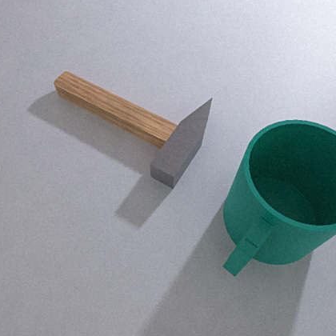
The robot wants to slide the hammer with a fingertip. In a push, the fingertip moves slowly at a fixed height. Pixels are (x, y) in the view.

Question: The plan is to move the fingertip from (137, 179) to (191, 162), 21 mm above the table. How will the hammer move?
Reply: It slides, and turns counterclockwise by about 30° (seen from above).
